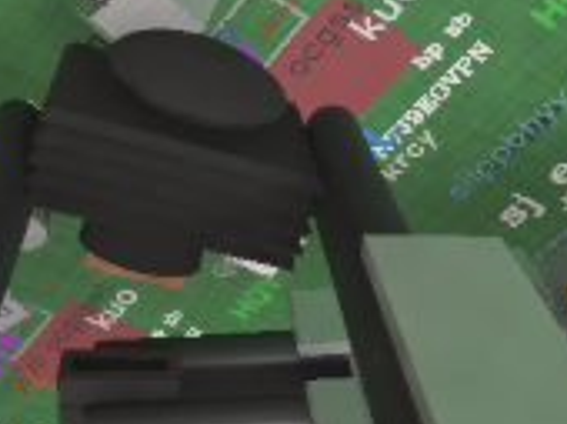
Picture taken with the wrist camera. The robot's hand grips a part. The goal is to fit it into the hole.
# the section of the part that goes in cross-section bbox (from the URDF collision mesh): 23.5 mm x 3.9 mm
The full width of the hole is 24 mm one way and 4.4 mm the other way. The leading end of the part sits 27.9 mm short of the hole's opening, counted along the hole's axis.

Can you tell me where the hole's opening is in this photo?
[120, 364]
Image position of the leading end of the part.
[131, 273]
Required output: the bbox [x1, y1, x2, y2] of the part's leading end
[84, 257, 177, 289]
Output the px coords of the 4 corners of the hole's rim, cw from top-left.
[73, 357], [169, 358], [168, 371], [70, 369]
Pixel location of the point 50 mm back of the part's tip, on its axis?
[195, 83]
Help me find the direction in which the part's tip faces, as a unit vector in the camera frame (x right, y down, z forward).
[-0.29, 0.89, 0.35]
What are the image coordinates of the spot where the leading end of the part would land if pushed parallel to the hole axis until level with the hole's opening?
[132, 369]
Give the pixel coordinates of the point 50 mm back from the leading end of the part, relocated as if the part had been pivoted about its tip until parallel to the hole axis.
[131, 73]
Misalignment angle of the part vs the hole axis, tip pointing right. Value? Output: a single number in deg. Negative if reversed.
-15.7
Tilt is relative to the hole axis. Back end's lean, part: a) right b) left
a
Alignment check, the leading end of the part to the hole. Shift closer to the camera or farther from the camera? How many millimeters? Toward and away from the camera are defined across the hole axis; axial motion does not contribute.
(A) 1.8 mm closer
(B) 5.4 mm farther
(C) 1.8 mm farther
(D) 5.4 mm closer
C
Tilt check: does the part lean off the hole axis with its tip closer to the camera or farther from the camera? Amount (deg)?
farther, 1.2°
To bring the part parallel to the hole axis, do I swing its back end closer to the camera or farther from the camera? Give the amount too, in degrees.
farther, 1.2°
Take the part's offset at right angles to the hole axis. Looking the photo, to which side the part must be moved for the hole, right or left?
Left
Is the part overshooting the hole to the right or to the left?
right
